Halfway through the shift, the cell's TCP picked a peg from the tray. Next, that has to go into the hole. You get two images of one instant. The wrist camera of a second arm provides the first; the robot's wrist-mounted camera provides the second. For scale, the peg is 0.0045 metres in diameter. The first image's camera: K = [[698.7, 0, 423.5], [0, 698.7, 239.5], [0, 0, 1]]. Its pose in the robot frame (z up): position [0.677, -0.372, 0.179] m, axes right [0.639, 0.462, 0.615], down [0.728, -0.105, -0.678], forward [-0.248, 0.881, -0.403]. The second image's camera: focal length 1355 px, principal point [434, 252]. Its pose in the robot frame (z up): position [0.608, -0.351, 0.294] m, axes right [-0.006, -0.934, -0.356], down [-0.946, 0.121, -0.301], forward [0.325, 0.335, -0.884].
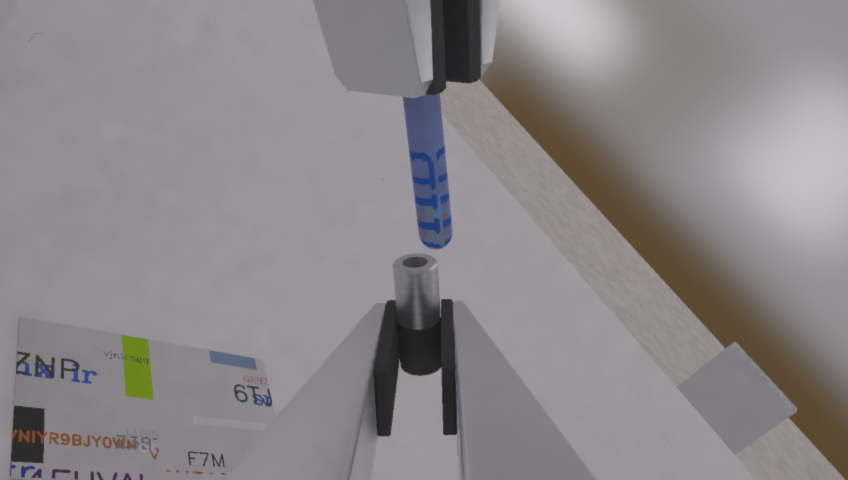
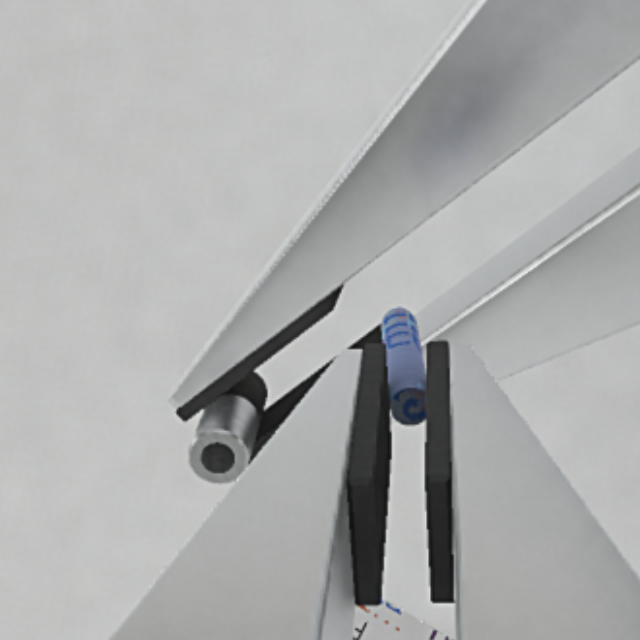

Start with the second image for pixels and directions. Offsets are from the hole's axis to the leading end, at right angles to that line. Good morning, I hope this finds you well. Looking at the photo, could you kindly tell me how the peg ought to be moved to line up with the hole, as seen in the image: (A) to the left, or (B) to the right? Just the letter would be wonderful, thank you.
A
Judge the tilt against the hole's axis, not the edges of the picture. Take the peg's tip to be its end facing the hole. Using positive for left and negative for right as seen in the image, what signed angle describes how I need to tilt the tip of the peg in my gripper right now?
-4°
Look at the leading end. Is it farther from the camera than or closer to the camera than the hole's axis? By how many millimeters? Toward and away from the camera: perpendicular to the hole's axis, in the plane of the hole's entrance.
36 mm closer
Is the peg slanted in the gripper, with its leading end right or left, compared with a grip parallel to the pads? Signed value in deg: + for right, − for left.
-5
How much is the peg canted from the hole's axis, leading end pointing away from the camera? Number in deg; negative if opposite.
+1
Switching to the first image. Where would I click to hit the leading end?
[437, 247]
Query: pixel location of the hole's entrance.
[415, 262]
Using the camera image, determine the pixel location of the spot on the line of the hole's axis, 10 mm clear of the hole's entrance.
[412, 215]
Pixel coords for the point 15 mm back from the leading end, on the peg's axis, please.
[426, 141]
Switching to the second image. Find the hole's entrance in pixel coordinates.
[217, 458]
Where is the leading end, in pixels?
[398, 319]
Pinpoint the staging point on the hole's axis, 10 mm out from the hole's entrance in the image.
[207, 490]
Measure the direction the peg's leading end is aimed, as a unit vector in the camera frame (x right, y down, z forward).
[-0.08, -0.30, 0.95]
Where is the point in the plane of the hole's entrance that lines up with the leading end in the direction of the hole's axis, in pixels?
[402, 265]
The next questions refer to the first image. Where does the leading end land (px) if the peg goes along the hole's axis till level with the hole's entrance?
[443, 379]
